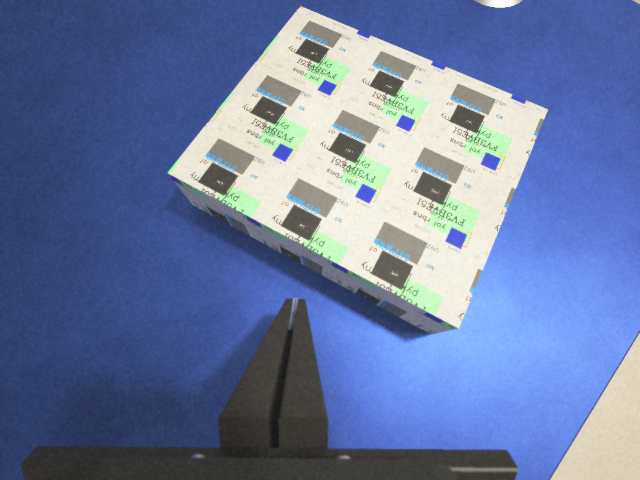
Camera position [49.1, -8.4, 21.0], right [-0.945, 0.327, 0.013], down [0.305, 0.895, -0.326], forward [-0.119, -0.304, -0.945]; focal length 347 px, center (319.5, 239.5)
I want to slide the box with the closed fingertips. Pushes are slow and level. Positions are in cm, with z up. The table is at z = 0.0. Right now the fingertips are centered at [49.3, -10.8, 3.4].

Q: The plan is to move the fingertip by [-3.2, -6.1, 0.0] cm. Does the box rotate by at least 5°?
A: Yes
